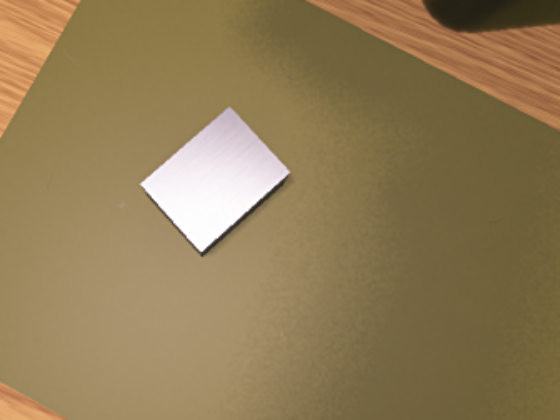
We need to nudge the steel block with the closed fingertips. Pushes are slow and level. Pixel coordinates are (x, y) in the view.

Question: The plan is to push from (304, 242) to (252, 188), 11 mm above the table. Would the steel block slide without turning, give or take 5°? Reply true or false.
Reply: false
